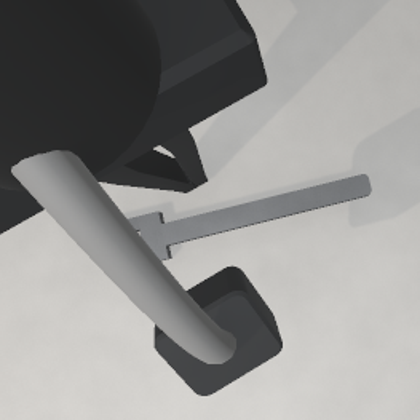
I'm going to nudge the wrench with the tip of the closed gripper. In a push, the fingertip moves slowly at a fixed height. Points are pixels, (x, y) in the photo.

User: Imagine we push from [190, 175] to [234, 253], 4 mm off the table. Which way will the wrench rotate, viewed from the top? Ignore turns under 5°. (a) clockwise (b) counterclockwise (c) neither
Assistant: b
